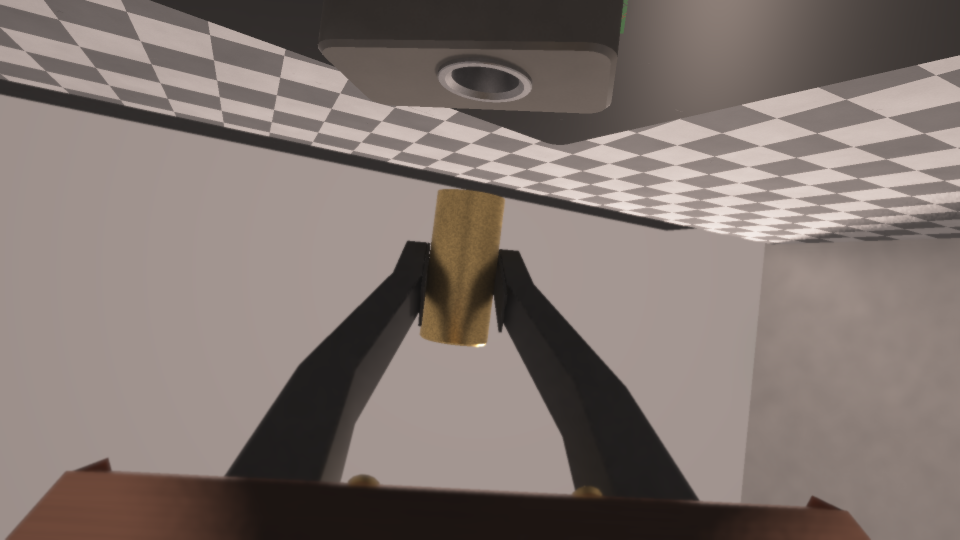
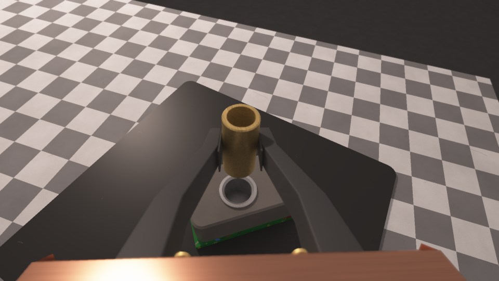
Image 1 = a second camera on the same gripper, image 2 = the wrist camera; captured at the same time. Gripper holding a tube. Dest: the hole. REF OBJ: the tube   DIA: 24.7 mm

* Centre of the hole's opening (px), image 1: (484, 84)
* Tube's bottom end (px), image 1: (471, 195)
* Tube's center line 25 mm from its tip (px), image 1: (462, 264)
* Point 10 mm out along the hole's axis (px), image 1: (481, 111)
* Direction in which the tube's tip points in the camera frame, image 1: [0.13, -0.99, 0.00]
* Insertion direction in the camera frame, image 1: [0.12, -0.99, 0.04]
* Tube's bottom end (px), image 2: (239, 164)
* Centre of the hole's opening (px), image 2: (238, 189)
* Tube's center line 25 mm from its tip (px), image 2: (240, 144)
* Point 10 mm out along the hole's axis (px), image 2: (238, 184)
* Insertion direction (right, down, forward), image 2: [-0.05, 0.61, 0.79]
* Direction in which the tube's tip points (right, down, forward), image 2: [-0.06, 0.64, 0.77]
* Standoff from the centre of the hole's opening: 41.2 mm
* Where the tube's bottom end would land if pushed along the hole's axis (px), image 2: (238, 189)
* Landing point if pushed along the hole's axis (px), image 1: (484, 84)
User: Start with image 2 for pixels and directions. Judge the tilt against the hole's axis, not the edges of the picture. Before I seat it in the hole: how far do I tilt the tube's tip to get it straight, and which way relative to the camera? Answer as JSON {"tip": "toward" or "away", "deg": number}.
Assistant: {"tip": "away", "deg": 2.2}
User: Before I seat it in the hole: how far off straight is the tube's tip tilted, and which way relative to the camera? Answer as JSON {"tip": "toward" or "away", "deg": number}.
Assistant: {"tip": "toward", "deg": 2.2}
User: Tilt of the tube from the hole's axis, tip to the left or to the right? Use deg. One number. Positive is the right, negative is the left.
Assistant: -0.4
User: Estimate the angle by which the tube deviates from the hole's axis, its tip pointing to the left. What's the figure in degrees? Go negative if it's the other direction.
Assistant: 0.4
